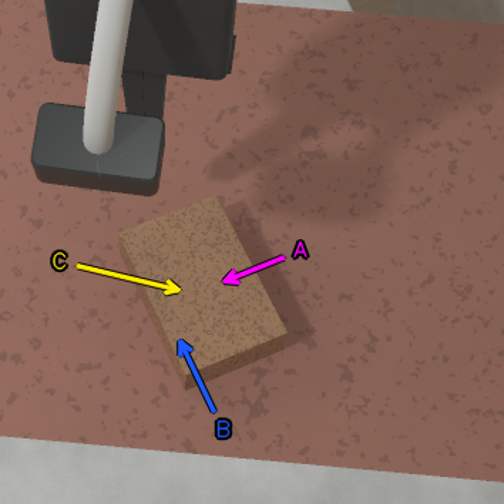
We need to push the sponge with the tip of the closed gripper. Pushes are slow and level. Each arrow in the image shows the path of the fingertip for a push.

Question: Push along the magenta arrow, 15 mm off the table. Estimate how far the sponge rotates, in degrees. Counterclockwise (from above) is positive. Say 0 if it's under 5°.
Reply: 0
